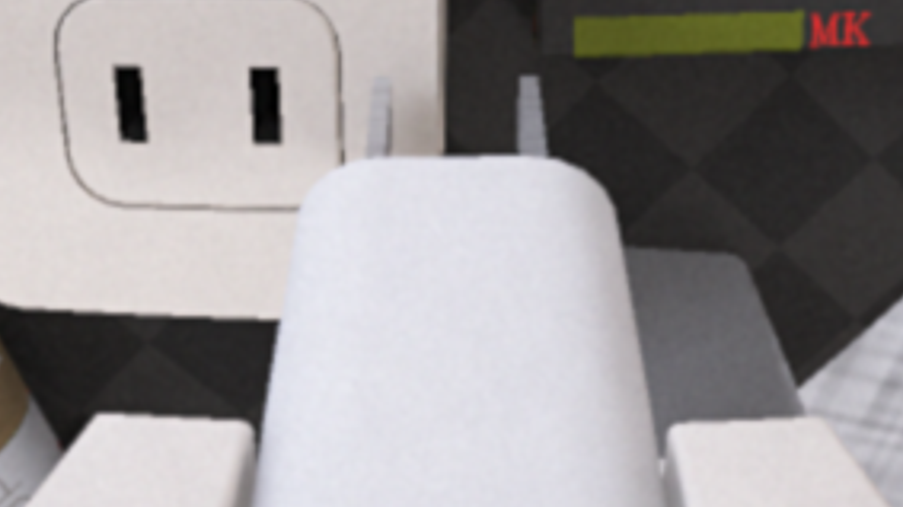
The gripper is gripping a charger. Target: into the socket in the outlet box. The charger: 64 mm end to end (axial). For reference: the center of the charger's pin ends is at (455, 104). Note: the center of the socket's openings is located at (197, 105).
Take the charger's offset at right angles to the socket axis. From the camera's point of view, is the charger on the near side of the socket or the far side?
The near side.
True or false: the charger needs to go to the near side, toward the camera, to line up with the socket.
False
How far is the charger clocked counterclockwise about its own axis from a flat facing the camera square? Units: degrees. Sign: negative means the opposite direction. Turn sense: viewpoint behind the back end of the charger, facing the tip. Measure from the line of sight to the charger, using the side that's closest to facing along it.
-1
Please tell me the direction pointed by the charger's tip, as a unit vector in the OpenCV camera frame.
[0.01, -0.46, 0.89]
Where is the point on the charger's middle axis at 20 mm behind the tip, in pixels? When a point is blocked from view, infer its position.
(456, 244)
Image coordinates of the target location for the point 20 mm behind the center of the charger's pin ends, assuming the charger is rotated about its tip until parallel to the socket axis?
(453, 205)
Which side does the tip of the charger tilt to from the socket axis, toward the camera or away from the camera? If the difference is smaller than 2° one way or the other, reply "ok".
Toward
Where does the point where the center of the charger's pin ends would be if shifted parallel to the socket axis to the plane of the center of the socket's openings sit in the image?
(455, 98)
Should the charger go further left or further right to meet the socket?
left
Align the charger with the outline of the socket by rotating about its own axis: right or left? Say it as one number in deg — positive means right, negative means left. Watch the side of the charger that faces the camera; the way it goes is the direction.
0
